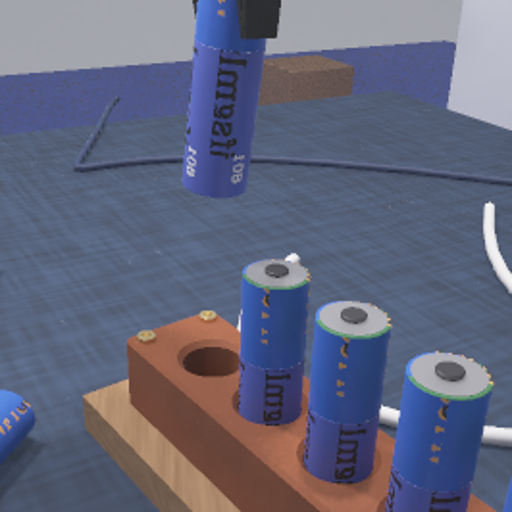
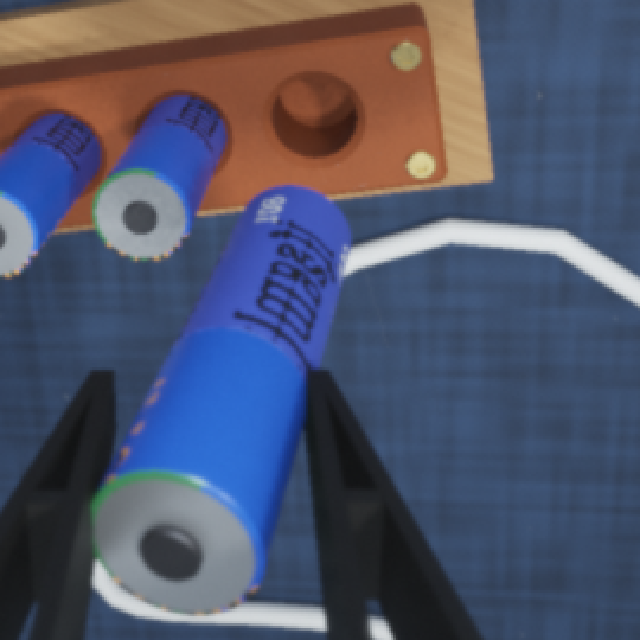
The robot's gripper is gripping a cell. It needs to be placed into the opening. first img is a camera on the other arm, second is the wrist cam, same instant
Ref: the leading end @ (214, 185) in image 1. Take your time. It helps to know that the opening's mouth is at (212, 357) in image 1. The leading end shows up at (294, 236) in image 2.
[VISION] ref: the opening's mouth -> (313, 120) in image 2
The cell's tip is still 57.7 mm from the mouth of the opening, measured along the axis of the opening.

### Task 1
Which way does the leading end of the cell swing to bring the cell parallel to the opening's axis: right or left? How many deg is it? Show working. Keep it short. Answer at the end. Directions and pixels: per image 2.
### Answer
Leading end at (294, 236)
50 mm back along its center line: (212, 445)
If it were straight, that would be at (261, 431)
The difference has a component of 45.9 px left
At about 9.01 px/mm, that's 45.9 / 9.01 = 5.1 mm
Its rear end leans asin(5.1 / 50) = 6° that way, so its leading end points right
Final answer: 6° left

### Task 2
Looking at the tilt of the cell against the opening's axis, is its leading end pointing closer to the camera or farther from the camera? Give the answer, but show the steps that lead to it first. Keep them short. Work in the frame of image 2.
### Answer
If it were straight, the cell would be seen about 26° from end-on
It's seen about 30° from end-on
Its rear end leans 30 - 26 = 4° farther from the camera, so its leading end points closer to the camera
Final answer: closer
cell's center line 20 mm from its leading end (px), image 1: (221, 117)
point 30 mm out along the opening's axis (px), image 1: (213, 272)
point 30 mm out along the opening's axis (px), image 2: (305, 171)
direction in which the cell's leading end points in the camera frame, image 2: [0.24, -0.36, 0.90]
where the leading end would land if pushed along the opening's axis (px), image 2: (313, 121)
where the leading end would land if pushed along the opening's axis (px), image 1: (212, 357)

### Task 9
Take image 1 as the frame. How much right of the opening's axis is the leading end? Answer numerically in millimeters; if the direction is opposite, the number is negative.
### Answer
0.1
